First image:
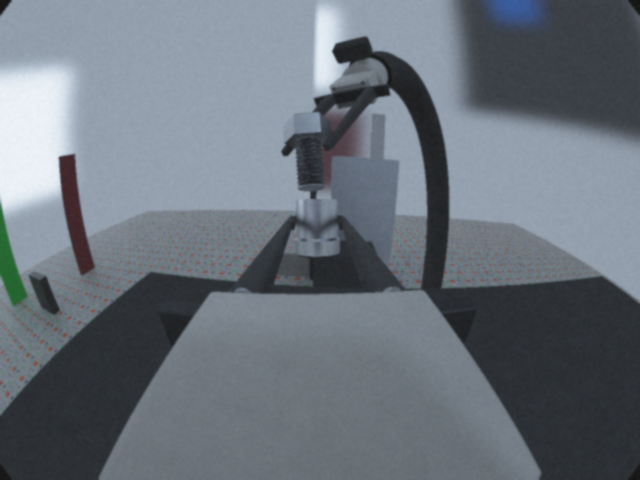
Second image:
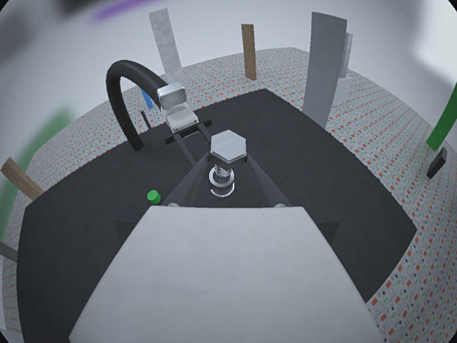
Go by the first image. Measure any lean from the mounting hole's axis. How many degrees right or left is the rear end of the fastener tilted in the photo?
3° left.
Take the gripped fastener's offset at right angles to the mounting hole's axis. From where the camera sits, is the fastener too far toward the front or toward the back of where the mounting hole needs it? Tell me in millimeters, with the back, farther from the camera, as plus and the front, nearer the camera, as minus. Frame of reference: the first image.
-3 mm
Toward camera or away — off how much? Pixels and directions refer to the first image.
3 mm toward the camera.
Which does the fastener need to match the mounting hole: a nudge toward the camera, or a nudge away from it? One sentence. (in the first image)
It needs a nudge away from the camera.
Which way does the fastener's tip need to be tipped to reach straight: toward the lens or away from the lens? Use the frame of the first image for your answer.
Away from the lens, by 7°.
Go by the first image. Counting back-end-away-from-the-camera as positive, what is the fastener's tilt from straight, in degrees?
7 degrees
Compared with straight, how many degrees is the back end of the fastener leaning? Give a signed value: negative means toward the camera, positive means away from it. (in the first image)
+7°
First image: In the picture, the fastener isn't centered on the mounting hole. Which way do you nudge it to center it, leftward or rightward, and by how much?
Rightward, 4 mm
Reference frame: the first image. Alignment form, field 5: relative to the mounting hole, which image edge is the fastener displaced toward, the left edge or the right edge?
Left edge
